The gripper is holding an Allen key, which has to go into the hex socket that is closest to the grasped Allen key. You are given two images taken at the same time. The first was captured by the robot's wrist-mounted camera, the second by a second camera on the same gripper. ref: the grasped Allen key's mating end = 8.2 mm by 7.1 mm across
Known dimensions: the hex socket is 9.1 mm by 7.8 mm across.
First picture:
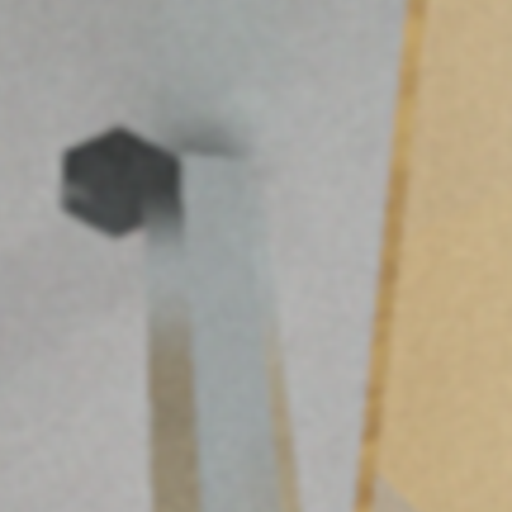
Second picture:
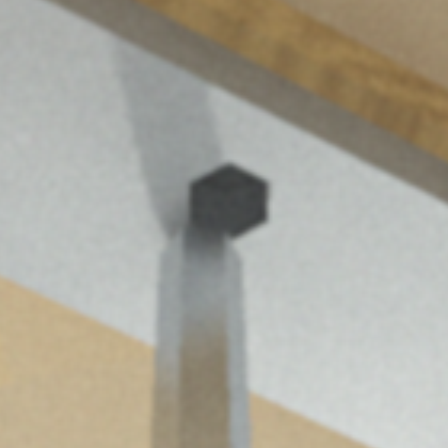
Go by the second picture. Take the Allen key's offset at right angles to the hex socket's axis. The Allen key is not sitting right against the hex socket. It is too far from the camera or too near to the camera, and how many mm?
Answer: Too far from the camera, by 4.9 mm.

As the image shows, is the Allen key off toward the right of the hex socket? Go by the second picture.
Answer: No

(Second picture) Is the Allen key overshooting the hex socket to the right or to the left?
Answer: left

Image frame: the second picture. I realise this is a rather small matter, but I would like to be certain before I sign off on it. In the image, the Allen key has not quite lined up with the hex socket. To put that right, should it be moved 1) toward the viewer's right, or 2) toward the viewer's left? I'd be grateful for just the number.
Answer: 1

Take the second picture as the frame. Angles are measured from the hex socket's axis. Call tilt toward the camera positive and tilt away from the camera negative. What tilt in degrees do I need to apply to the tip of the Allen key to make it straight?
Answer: -2°

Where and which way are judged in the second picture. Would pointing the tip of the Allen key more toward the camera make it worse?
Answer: Yes
